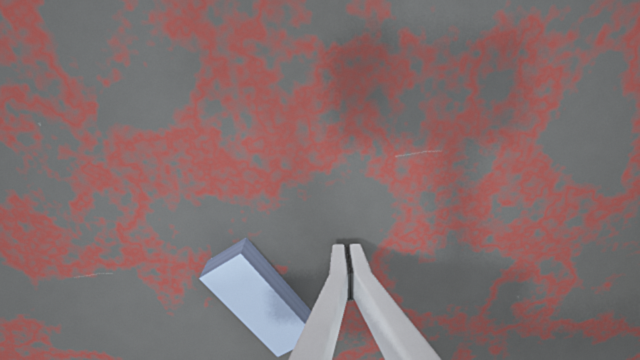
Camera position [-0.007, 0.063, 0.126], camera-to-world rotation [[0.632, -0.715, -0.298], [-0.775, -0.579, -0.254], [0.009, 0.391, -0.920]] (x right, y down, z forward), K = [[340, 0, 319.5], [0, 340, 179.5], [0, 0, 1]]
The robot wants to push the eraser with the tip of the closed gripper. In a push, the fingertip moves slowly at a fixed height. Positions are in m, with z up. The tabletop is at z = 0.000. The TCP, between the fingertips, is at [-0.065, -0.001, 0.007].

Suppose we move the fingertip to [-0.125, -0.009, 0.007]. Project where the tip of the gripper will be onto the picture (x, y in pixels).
[276, 346]

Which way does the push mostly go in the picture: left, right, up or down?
down

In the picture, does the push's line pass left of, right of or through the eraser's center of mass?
Right of it

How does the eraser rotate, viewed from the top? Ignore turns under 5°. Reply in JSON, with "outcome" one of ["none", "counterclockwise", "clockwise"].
{"outcome": "clockwise"}

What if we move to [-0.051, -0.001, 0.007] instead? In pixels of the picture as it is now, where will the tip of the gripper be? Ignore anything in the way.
[370, 233]
